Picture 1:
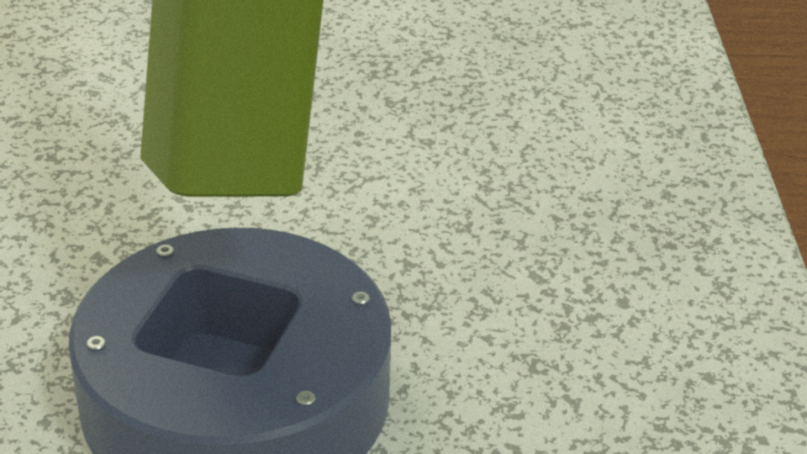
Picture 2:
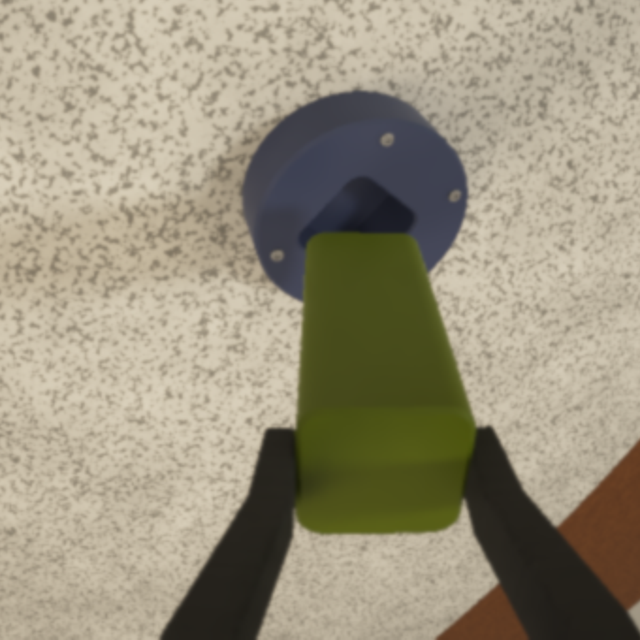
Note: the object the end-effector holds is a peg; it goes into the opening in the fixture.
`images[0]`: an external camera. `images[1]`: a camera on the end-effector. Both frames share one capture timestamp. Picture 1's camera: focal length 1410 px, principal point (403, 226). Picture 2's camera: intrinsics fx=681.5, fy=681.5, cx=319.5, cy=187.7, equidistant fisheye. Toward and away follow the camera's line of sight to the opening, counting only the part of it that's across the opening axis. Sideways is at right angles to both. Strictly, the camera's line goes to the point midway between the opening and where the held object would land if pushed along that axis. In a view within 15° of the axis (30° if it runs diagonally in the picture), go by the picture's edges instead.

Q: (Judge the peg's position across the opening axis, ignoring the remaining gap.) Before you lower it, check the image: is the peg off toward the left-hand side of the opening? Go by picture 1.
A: No
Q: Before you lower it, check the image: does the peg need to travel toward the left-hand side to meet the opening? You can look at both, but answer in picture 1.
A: Yes
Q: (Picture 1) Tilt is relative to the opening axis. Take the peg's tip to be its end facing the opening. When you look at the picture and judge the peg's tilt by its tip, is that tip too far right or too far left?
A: The tip is too far left.
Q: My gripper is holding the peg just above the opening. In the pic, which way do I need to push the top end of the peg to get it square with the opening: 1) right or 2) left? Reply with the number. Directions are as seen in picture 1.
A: 2
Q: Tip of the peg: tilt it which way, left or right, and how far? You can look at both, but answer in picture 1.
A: 9° to the right
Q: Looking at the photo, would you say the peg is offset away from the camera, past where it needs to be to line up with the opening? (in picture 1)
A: Yes
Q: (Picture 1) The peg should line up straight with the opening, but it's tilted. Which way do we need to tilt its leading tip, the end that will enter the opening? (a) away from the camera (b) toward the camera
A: a
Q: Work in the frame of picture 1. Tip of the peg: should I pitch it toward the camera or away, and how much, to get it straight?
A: Away, 19°
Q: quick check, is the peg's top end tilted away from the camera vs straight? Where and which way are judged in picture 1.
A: yes
